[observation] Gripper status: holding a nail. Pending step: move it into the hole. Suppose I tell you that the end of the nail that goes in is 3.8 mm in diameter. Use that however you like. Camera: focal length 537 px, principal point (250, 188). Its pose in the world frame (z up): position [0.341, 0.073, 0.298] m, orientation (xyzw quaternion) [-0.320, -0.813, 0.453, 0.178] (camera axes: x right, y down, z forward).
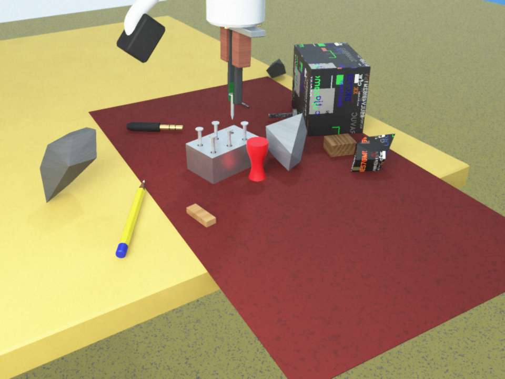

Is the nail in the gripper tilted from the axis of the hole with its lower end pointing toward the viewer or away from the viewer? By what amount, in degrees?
4° toward
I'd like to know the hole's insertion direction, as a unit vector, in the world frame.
[0.00, 0.00, -1.00]
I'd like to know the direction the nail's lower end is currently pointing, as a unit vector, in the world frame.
[0.07, 0.04, -1.00]
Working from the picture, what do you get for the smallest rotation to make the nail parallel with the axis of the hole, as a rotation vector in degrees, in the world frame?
[-2, 4, 0]
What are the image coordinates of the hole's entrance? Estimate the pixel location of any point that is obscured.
(231, 132)
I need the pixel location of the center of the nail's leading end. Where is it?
(232, 119)
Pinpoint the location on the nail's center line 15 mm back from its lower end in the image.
(232, 106)
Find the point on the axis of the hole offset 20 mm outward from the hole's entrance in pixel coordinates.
(231, 116)
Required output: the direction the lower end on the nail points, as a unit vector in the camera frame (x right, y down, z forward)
[-0.02, 0.89, 0.46]
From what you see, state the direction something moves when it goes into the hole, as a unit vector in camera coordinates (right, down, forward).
[0.00, 0.85, 0.53]
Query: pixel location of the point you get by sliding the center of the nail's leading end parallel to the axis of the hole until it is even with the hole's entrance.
(232, 132)
